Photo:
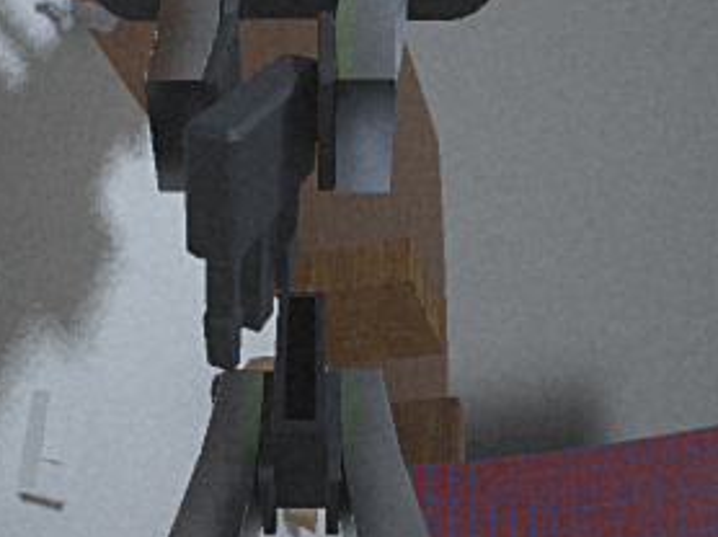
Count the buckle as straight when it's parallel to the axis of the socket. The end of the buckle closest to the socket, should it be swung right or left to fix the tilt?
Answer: It should be swung right.
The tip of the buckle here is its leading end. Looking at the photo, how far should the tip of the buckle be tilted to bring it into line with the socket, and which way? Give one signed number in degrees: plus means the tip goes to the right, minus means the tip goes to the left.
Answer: 4°
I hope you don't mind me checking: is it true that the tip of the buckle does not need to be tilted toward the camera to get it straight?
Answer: Yes
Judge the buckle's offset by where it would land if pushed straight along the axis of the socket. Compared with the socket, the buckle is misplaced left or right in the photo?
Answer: Left
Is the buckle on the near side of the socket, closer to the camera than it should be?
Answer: No
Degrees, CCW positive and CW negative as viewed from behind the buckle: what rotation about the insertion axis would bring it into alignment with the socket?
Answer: 21°
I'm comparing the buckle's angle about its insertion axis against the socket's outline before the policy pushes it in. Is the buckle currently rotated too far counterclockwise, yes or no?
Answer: No.
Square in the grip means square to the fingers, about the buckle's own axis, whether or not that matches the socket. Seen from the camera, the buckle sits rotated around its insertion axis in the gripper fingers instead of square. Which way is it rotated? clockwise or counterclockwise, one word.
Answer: clockwise
